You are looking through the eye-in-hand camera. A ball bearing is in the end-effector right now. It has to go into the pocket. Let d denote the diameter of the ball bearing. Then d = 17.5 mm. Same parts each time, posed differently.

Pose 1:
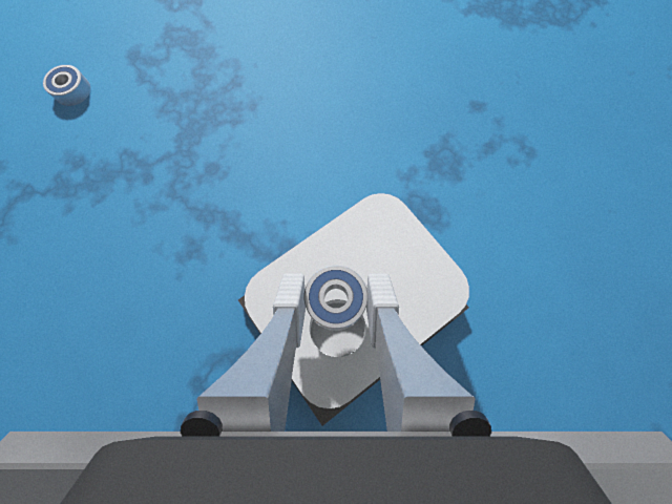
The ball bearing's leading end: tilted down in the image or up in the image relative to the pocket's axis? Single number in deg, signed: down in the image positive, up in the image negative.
0

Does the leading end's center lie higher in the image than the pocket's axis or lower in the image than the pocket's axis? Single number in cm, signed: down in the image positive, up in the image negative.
-0.7
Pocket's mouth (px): (337, 327)
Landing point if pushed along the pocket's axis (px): (335, 304)

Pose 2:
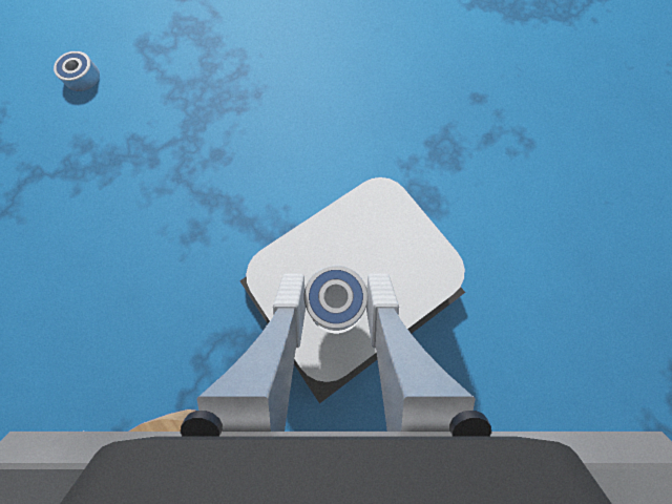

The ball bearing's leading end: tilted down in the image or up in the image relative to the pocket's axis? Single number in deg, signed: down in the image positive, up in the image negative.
0

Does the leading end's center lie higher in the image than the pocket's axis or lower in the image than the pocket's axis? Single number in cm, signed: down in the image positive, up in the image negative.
0.0
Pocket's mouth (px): (335, 305)
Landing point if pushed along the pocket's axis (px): (335, 305)

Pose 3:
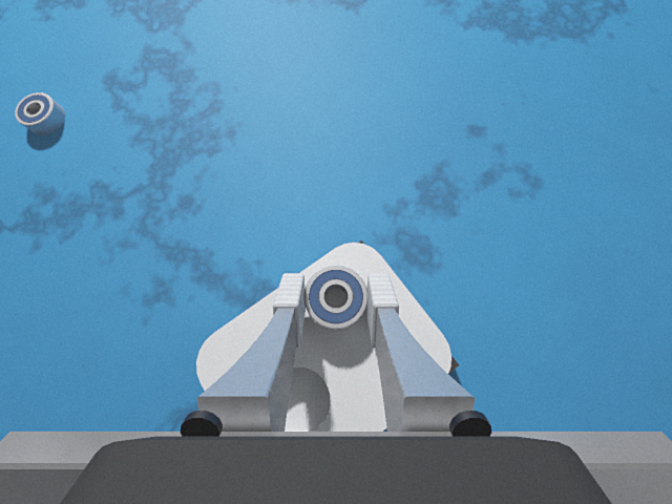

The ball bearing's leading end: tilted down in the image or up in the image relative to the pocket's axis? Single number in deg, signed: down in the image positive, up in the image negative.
0

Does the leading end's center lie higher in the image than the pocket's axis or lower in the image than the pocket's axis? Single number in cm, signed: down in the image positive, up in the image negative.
-2.8
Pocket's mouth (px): (298, 401)
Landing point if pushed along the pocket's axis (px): (336, 300)

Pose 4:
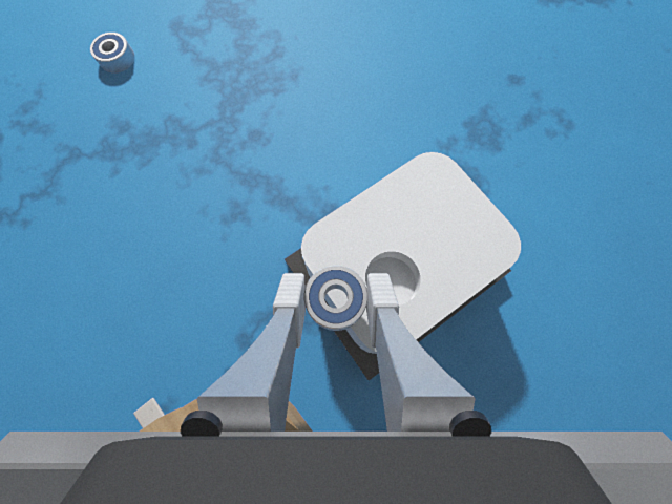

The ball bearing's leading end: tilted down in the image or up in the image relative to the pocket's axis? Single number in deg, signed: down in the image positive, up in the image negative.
0

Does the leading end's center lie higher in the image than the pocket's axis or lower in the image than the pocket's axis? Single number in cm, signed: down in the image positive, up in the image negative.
0.8
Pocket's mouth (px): (392, 277)
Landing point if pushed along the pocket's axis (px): (335, 303)

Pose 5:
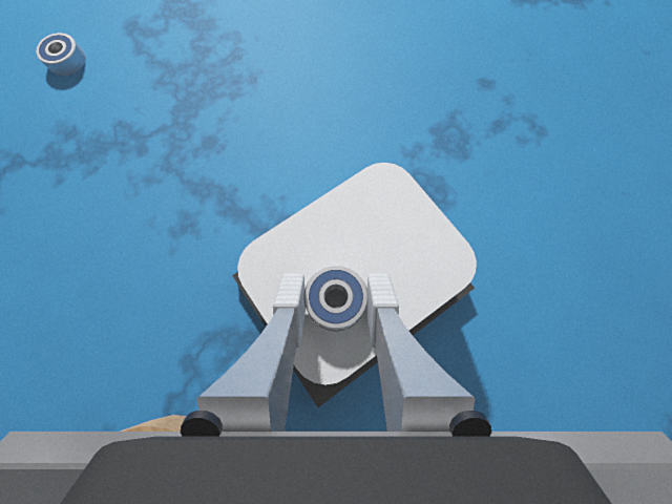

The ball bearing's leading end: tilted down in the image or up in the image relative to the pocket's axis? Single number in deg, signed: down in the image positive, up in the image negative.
0

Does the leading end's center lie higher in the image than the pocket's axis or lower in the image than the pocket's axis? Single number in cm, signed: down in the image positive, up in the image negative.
0.0
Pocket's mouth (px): (335, 300)
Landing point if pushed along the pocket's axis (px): (335, 300)

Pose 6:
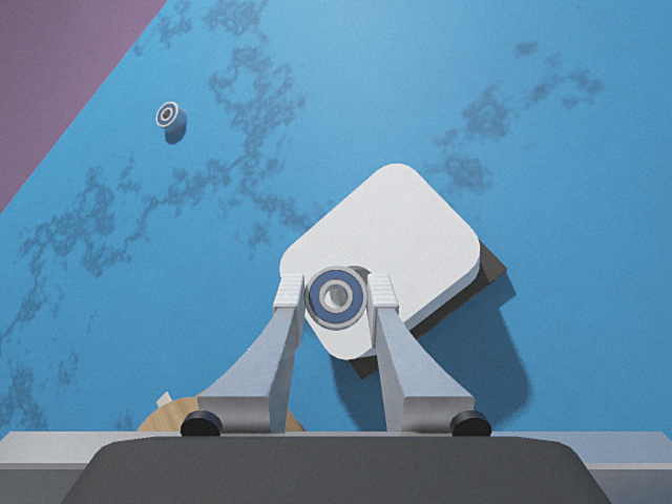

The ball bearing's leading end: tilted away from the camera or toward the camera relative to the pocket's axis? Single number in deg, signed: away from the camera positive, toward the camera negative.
19

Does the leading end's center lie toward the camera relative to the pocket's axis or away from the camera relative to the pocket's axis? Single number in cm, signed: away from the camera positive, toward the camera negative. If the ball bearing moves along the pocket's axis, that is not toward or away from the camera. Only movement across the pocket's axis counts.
-0.3
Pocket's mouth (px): (353, 290)
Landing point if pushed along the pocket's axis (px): (357, 305)

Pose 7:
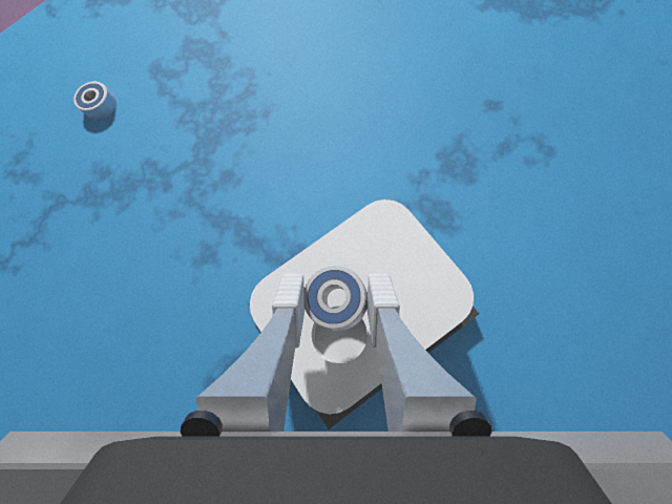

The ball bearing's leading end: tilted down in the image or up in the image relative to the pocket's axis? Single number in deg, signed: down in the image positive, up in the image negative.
0

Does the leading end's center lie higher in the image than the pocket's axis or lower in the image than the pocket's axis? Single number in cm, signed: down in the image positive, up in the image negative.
-0.9
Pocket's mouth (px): (339, 334)
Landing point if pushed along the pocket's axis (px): (341, 304)

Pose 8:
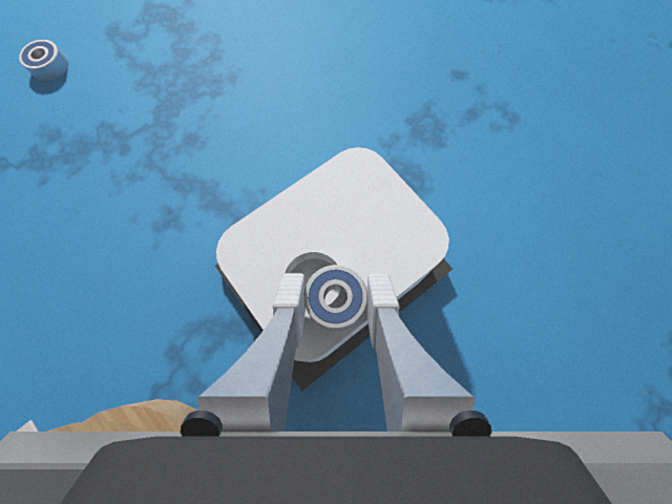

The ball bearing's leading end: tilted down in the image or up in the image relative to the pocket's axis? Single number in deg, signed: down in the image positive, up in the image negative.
-1

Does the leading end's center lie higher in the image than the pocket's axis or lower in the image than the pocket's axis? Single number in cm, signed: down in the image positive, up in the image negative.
0.6
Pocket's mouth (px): (312, 280)
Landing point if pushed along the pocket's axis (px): (336, 300)
